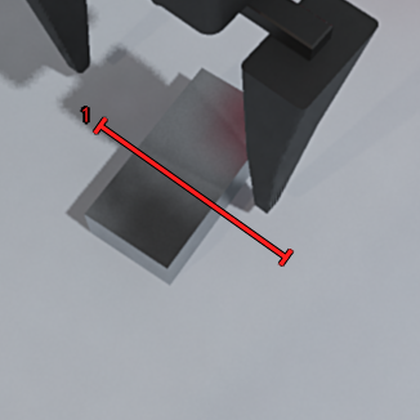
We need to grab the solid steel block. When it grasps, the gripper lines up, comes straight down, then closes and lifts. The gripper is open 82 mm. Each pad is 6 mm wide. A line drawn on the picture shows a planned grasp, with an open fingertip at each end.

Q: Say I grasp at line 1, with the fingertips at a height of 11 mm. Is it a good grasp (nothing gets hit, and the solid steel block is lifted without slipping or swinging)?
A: Yes
